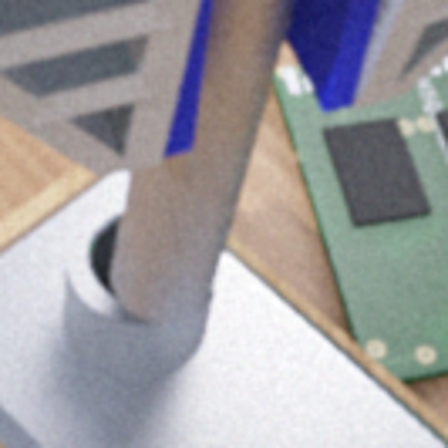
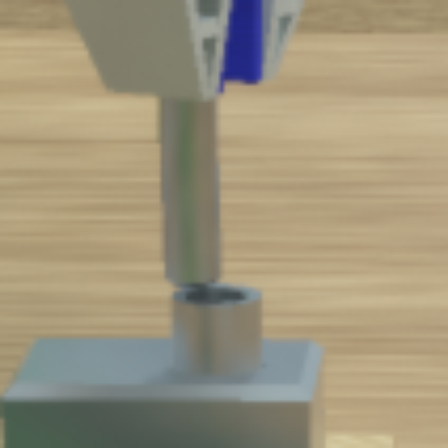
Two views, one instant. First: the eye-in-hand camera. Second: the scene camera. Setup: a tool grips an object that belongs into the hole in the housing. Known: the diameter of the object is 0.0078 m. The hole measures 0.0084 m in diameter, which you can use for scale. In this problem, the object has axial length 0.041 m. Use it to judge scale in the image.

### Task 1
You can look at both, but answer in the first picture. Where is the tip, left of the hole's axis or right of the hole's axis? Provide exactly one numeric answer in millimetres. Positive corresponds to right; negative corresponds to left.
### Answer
1.6
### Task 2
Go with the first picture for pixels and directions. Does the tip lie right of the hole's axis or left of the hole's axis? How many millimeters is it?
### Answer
right, 1.6 mm
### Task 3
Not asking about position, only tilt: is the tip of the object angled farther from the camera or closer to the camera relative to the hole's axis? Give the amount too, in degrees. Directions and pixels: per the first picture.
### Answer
closer, 1 deg
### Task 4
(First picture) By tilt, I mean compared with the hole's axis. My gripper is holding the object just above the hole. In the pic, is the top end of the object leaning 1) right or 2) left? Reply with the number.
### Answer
1
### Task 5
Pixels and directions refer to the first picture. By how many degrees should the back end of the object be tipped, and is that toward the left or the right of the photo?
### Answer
2°, toward the left.
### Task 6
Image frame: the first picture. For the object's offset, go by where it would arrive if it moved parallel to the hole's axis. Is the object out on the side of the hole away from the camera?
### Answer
No
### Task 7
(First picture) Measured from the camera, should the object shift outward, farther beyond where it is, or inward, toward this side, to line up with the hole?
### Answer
Outward
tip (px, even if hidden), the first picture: (161, 283)
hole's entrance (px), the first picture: (144, 256)
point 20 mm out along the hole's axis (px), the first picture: (167, 100)
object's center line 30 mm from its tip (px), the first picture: (220, 24)
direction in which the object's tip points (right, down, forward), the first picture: [-0.04, 0.70, 0.72]
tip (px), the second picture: (193, 281)
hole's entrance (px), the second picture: (216, 295)
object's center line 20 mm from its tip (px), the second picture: (188, 136)
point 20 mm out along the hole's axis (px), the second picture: (214, 148)
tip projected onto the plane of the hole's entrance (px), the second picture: (193, 292)
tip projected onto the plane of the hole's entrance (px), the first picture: (160, 293)
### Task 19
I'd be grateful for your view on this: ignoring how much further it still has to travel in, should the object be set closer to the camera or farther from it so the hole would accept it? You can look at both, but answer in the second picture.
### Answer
closer
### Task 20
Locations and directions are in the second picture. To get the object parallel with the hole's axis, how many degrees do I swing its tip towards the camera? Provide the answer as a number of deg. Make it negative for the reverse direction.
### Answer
2
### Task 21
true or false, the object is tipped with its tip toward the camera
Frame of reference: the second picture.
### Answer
false
